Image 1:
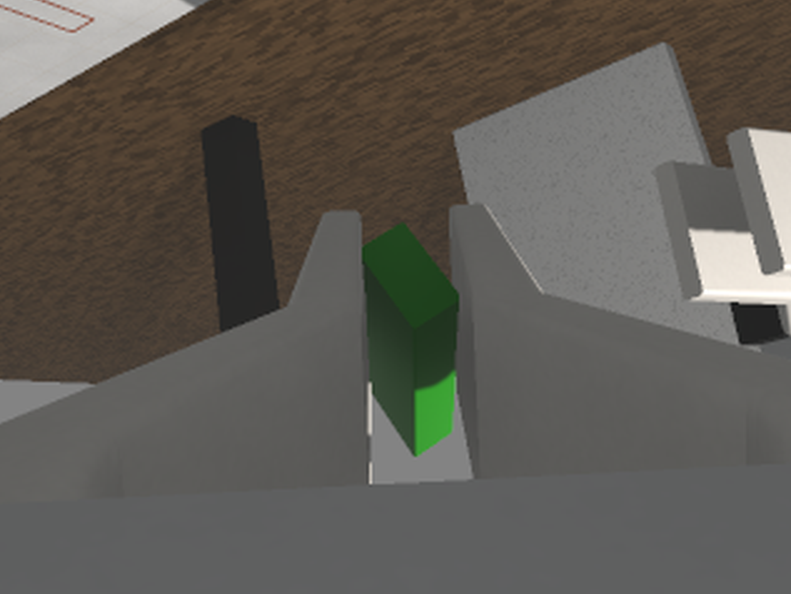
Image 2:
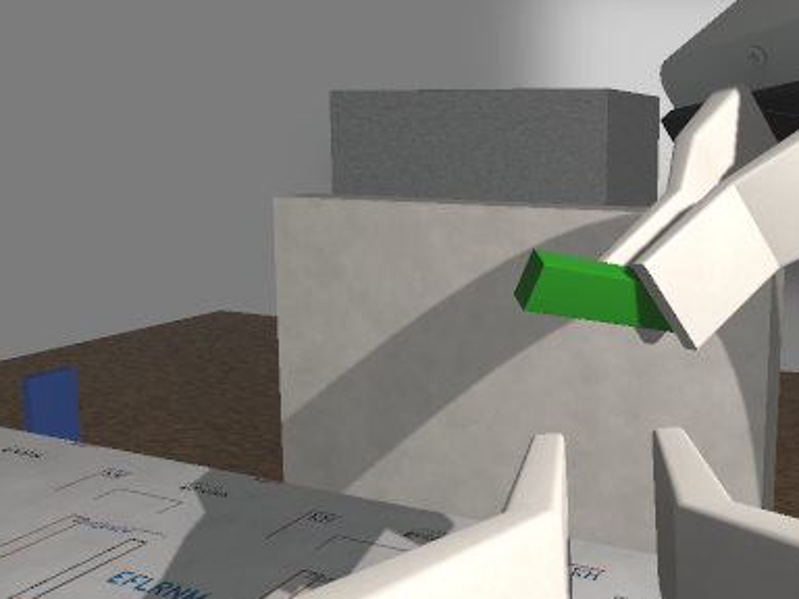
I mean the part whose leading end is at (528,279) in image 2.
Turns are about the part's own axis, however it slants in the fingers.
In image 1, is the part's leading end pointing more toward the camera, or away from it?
Away

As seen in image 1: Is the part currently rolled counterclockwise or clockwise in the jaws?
Counterclockwise

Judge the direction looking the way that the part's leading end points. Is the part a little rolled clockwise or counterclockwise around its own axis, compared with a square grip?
Counterclockwise

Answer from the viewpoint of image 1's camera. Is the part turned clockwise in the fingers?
No
